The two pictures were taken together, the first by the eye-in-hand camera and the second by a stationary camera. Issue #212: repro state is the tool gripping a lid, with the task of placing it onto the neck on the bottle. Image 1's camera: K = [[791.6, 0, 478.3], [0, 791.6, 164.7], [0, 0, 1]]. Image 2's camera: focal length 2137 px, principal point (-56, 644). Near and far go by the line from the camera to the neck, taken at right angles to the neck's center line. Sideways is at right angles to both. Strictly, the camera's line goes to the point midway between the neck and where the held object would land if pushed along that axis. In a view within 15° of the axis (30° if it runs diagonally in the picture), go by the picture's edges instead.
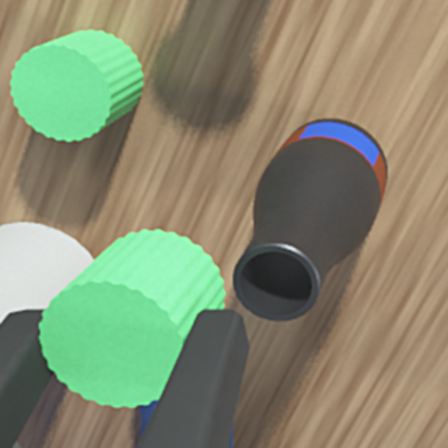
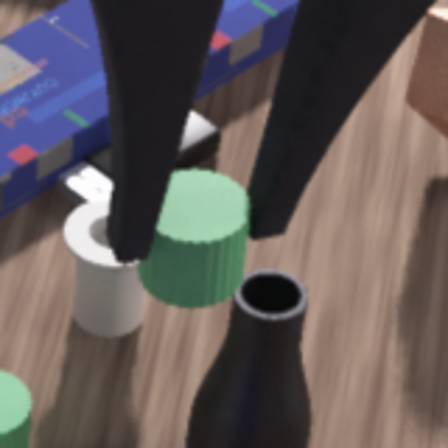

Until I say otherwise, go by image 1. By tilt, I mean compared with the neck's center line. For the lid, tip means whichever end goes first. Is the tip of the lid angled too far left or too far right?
Too far right
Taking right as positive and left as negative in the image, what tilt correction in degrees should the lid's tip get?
-1.6°
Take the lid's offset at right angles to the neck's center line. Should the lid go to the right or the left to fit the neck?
It should go to the right.
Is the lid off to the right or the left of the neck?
It's off to the left.
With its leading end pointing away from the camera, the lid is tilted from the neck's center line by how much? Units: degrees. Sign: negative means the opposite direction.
-1.1
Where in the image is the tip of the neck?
(275, 284)
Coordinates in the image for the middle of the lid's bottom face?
(161, 288)
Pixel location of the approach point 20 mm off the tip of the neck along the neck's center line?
(242, 350)
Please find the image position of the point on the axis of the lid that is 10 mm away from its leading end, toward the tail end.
(133, 321)
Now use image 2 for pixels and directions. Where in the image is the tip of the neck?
(271, 293)
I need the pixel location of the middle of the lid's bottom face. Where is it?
(190, 272)
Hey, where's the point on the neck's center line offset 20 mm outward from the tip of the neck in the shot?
(283, 214)
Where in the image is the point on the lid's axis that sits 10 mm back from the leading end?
(193, 232)
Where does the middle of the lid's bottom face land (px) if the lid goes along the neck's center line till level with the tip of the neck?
(187, 298)
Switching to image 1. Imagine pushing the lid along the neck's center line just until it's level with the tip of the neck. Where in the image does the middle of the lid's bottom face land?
(176, 268)
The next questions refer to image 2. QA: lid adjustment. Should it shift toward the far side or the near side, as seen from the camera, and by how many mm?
Far side, 4.3 mm
